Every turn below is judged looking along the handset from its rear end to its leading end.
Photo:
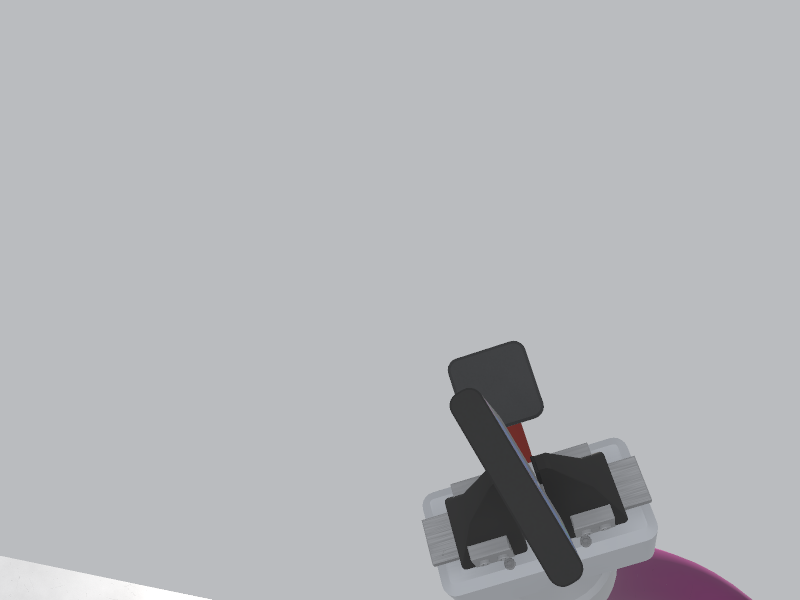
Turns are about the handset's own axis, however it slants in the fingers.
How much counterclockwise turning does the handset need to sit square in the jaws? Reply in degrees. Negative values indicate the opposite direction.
13
